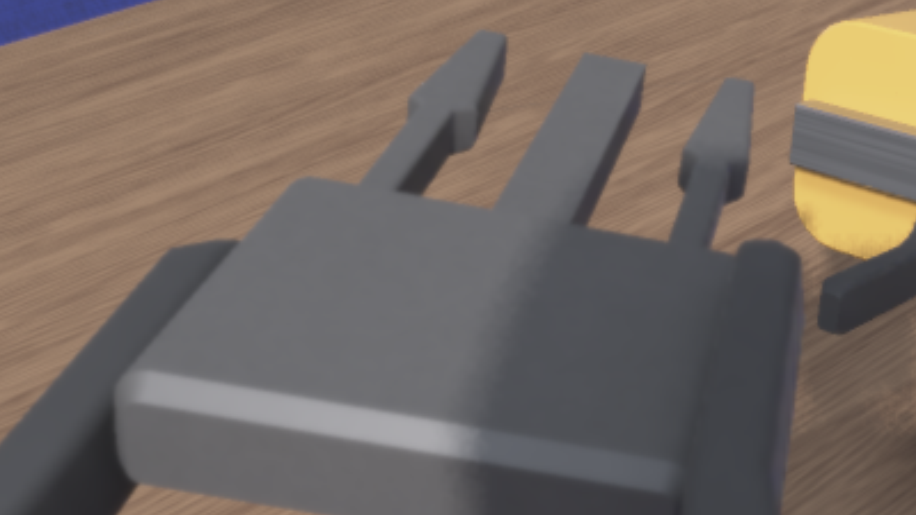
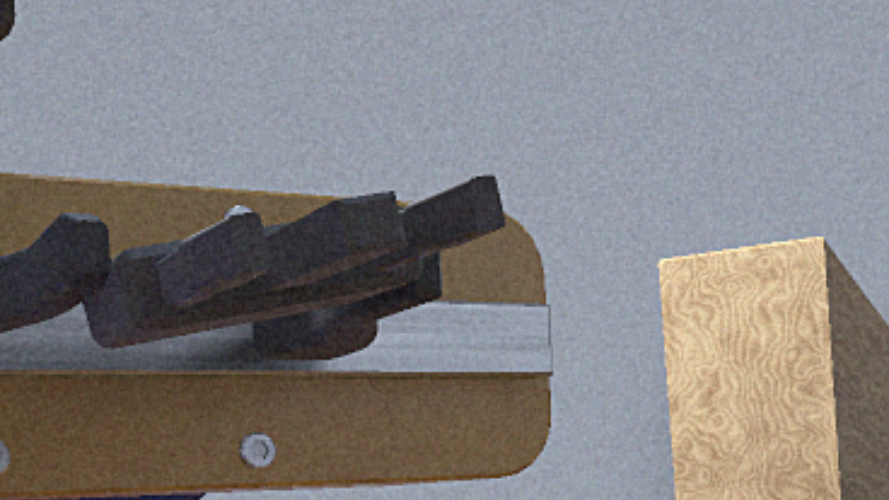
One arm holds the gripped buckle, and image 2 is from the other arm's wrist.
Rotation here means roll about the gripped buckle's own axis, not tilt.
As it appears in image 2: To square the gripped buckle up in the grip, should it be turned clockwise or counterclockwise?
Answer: Clockwise

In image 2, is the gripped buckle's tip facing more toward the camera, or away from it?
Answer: Toward

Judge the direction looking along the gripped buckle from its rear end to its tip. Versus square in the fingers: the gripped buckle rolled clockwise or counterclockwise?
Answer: Clockwise

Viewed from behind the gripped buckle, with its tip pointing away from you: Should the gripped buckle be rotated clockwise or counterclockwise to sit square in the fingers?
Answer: Counterclockwise

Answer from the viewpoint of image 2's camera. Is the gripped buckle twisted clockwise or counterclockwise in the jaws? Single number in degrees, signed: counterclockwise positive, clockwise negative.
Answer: 12
